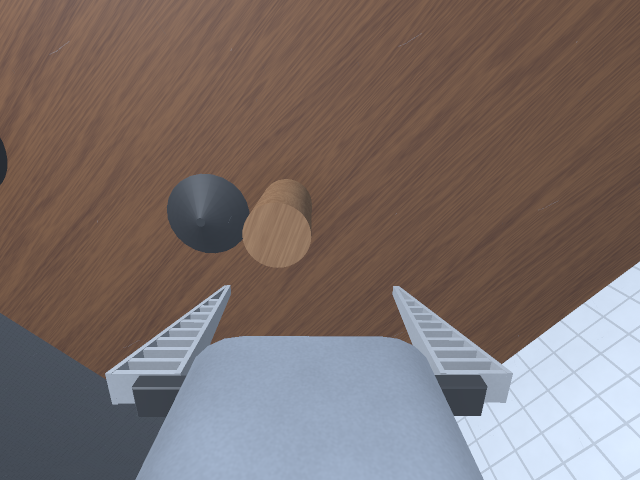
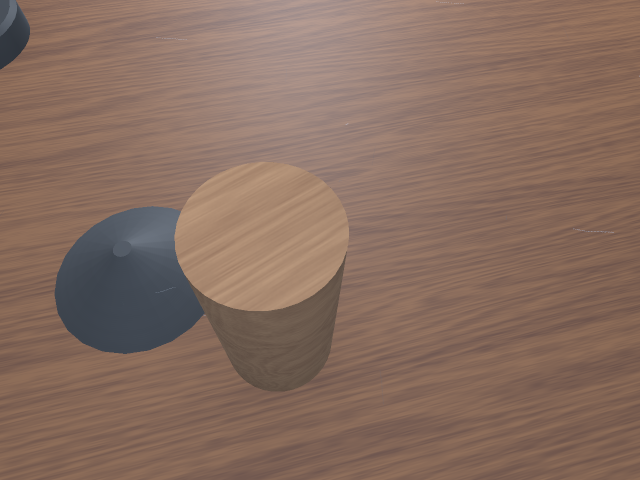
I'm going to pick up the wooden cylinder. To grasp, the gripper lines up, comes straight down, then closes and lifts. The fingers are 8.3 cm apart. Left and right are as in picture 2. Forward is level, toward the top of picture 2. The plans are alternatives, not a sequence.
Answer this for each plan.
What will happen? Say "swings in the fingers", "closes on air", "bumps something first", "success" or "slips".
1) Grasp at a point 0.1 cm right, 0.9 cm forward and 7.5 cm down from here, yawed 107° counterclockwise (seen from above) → closes on air
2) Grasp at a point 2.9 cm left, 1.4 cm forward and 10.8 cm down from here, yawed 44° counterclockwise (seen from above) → success
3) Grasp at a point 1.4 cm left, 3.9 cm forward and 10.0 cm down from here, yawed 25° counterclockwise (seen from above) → slips
